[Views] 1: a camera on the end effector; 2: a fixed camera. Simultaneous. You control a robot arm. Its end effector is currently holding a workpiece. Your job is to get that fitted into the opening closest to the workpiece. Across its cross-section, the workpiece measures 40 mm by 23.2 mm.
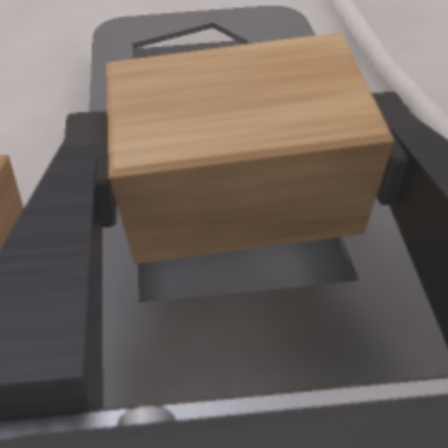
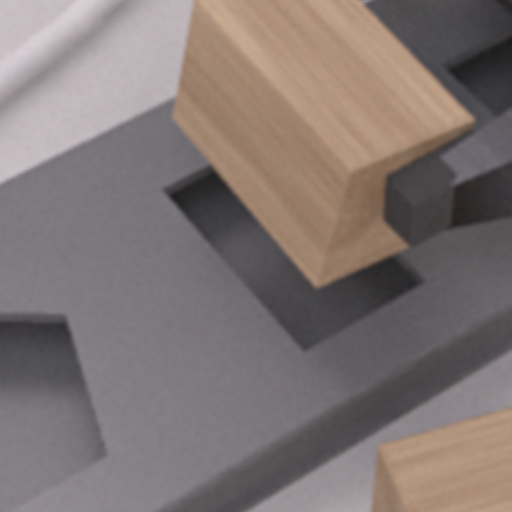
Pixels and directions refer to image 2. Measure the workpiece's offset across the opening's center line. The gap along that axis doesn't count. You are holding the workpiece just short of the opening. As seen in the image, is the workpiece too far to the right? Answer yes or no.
Yes

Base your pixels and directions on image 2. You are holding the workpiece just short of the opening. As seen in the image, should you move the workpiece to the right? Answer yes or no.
No

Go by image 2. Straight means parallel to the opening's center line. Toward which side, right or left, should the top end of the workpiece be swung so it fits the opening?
left

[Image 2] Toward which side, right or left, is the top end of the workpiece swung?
right

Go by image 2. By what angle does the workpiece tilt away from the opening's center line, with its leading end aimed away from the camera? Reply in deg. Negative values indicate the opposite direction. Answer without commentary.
-3

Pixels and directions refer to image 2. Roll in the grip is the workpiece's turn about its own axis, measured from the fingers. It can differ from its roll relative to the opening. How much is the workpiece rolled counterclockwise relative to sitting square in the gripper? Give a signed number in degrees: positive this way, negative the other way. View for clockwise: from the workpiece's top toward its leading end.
0
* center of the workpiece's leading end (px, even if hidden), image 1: (237, 193)
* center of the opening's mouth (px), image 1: (238, 237)
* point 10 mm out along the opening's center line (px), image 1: (239, 204)
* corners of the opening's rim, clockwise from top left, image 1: (134, 200), (320, 183), (359, 280), (139, 302)
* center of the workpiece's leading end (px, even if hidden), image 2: (300, 179)
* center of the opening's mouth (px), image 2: (291, 234)
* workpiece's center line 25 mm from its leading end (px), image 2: (330, 66)
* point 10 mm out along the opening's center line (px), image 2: (292, 195)
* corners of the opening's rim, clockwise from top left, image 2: (161, 189), (279, 128), (426, 281), (304, 352)
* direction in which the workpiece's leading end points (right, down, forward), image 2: [-0.17, 0.64, 0.75]
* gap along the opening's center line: 14 mm
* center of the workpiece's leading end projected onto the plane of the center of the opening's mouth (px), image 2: (298, 235)
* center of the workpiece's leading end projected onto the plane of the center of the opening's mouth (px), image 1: (235, 241)
